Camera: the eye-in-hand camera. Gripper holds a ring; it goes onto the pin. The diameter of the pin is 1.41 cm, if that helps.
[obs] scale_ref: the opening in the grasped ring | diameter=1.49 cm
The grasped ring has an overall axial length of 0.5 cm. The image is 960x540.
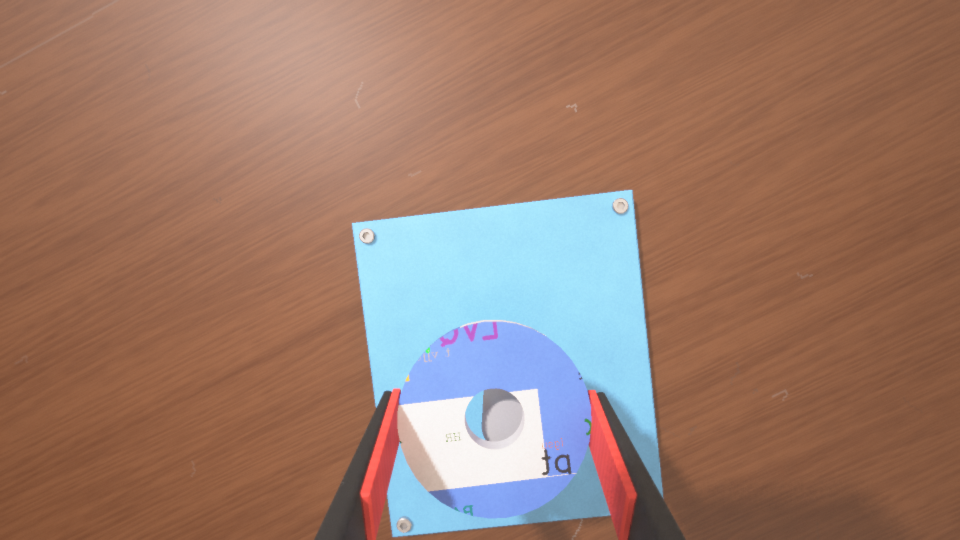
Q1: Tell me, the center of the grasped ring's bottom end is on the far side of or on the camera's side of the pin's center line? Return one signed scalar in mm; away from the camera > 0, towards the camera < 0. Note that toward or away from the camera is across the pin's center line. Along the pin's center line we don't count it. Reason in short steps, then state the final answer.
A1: Leading end at (493, 412), pin at (507, 426)
Gap along the axis ≈ 3.6 mm
Pushed straight on, it lands at (493, 407)
Its miss has a component of 20.1 px towards the camera
Scale that way ≈ 3.67 px/mm
Offset = 20.1 / 3.67 = 5.5 mm
=> -5.5
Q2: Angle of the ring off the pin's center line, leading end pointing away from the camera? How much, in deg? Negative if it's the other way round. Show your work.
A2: If it were straight, the ring would be seen about 21° from end-on
It's seen about 16° from end-on
Its tail end leans 21 - 16 = 5° towards the camera, so its leading end points away from the camera
=> 5
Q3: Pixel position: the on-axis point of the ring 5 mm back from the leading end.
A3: (494, 418)
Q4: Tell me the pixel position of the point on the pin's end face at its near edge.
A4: (506, 400)
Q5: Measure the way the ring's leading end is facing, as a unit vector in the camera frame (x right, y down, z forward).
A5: [0.00, 0.05, 1.00]
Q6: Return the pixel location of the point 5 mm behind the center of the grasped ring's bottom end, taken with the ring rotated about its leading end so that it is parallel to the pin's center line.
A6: (494, 420)
